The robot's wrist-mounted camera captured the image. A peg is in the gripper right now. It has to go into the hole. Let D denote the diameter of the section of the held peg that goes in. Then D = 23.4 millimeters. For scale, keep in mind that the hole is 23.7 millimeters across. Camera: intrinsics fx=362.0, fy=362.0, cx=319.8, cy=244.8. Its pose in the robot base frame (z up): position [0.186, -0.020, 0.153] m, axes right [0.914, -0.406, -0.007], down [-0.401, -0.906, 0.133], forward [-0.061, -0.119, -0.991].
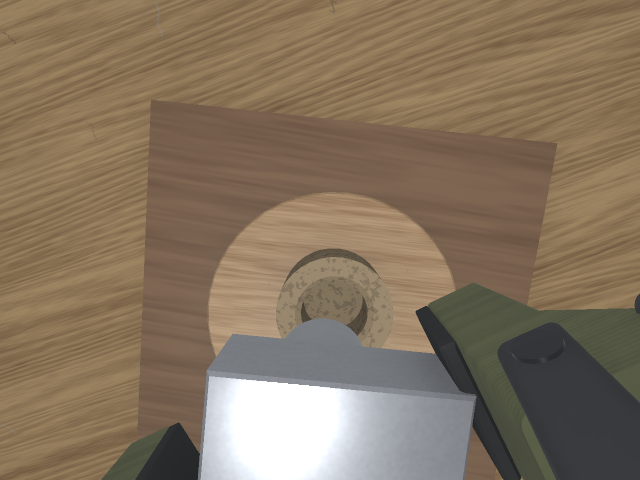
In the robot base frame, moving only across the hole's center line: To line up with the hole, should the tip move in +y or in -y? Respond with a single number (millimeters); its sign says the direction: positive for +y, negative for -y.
0.9
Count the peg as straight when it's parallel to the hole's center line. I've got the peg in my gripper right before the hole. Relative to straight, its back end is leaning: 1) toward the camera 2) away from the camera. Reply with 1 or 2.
1
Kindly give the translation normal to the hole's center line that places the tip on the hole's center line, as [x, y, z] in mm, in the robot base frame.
[5.1, 0.9, 0.0]
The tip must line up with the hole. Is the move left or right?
Right
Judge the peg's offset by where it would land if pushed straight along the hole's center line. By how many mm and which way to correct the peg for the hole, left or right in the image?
4.4 mm right
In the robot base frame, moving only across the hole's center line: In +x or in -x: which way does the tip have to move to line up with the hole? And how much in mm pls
+x, 5.1 mm
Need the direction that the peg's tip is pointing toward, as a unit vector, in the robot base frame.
[-0.04, -0.04, -1.00]
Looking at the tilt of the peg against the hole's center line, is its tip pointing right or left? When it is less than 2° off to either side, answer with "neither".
neither
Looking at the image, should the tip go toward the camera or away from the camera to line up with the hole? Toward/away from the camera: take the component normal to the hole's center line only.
Toward
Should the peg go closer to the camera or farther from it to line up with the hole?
Closer
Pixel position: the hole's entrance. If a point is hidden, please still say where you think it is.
(334, 315)
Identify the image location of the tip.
(321, 361)
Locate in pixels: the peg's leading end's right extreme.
(365, 358)
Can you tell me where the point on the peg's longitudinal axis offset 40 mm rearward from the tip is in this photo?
(326, 461)
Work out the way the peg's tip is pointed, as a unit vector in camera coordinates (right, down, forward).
[-0.01, -0.08, 1.00]
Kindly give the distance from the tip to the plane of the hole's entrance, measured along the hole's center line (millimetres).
29.7 mm
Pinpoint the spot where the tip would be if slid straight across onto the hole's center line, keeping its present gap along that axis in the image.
(338, 350)
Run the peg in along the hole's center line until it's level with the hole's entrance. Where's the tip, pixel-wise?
(322, 322)
